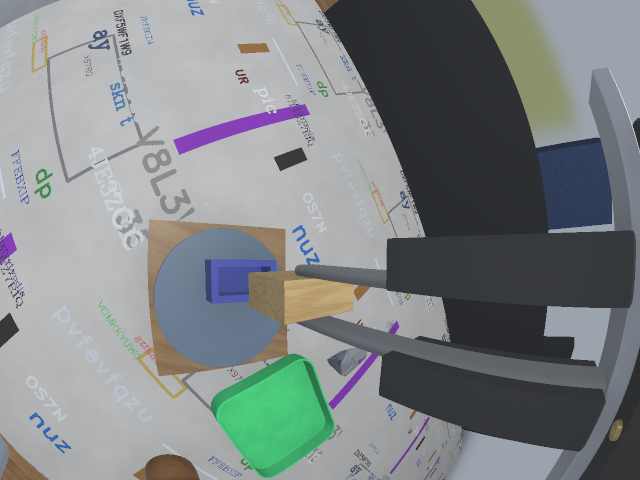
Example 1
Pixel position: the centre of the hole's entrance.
[245, 280]
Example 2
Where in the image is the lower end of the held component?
[281, 287]
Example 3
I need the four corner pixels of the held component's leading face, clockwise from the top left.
[248, 272], [309, 269], [309, 298], [249, 306]
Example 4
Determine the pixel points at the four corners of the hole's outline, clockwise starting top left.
[218, 266], [270, 266], [271, 292], [218, 296]
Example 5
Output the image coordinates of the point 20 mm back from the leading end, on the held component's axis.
[300, 292]
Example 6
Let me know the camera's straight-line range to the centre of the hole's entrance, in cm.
19.4 cm
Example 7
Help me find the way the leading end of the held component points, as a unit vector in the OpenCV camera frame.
[-0.63, 0.02, 0.78]
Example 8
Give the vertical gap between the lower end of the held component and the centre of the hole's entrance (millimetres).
52.8
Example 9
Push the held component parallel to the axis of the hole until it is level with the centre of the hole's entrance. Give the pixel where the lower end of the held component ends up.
[246, 280]
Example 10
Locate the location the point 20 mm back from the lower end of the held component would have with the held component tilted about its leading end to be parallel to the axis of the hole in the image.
[300, 290]
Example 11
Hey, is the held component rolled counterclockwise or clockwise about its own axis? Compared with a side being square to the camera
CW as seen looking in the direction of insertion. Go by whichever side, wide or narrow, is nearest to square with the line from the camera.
counterclockwise
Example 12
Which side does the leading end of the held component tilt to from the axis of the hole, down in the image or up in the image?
up
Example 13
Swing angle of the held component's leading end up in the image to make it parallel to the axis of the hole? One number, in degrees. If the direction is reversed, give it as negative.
-2.7
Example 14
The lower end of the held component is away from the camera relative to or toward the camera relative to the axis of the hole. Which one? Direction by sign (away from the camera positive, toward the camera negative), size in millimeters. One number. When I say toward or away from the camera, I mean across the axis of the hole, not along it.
1.0
